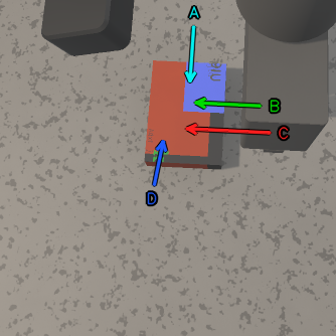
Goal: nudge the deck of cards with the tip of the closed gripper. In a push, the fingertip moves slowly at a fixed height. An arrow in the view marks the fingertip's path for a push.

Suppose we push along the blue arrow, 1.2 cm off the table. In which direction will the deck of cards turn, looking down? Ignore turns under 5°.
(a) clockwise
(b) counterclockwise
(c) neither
a

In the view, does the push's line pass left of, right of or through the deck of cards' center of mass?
Left of it

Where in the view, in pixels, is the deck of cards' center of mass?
(187, 114)

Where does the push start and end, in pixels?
From (154, 184) to (163, 141)
